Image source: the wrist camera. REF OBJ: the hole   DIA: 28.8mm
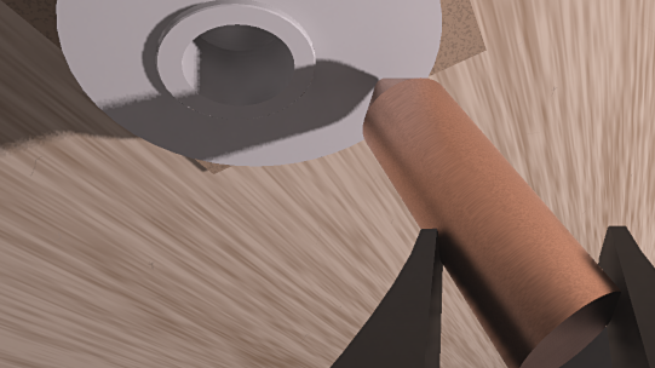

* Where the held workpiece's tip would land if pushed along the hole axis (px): (383, 84)
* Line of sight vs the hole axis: 38 degrees
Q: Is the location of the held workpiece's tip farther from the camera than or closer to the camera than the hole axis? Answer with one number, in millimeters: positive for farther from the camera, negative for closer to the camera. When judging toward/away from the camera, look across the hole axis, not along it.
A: 15.7
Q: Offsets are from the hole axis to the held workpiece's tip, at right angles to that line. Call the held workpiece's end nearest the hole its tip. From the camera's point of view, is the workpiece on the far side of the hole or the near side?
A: The far side
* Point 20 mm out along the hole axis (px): (243, 115)
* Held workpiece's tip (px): (383, 85)
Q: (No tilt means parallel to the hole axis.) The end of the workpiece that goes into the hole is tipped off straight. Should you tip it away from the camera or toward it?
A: toward
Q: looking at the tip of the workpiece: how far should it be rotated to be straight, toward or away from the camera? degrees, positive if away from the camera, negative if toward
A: -2°
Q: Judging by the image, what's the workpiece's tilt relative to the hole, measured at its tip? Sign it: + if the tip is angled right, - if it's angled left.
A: -12°
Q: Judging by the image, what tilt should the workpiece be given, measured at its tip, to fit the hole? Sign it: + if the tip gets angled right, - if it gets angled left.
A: 12°
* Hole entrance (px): (240, 67)
